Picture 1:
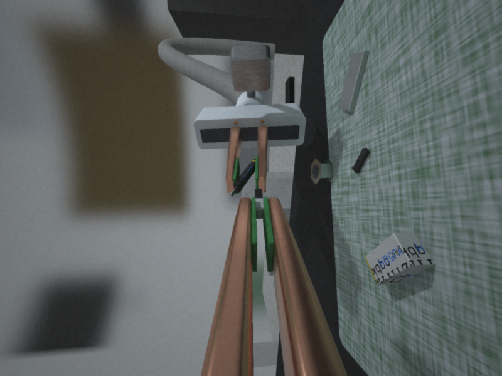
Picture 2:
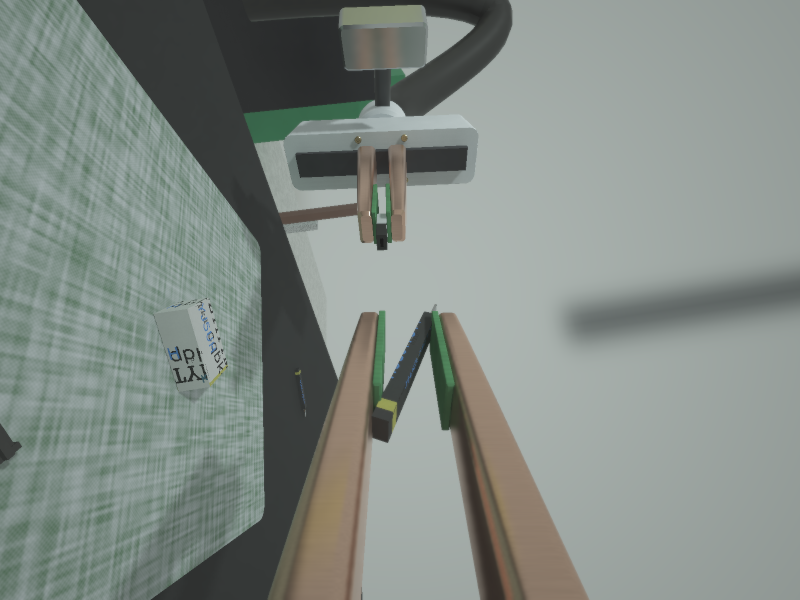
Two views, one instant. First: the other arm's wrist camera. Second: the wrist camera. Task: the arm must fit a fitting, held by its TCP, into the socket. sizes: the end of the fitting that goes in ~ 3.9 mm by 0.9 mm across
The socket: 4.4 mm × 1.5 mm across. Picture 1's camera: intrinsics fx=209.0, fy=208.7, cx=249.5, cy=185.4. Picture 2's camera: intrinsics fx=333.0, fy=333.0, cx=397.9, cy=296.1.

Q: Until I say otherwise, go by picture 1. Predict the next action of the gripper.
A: Tilt the fitting's back end 20° to the left and 9° further from the camera, pivoting on its tip. Twist it 3° anticlockwise, as seen from its back end. Move the fitting 20 mm to the right and 18 mm nearer to the camera. Then push it straight in.
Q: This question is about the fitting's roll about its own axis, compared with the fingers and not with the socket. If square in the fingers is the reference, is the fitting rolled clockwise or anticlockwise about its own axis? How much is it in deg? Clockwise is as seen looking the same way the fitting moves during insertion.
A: Hard to tell from this view: somewhere between 20° clockwise and 10° anticlockwise. A closer look or another angle would help.
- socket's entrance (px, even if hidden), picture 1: (258, 193)
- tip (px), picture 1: (231, 195)
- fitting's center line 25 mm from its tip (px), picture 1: (242, 180)
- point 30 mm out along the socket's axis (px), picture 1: (257, 175)
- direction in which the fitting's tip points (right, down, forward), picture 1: [-0.35, 0.52, -0.78]
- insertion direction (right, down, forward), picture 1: [0.00, 0.44, -0.90]
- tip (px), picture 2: (435, 307)
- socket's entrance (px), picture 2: (381, 242)
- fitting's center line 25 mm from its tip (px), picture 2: (418, 344)
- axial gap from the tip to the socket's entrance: 27 mm
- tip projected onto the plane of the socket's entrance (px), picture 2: (428, 271)
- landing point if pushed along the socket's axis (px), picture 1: (227, 214)
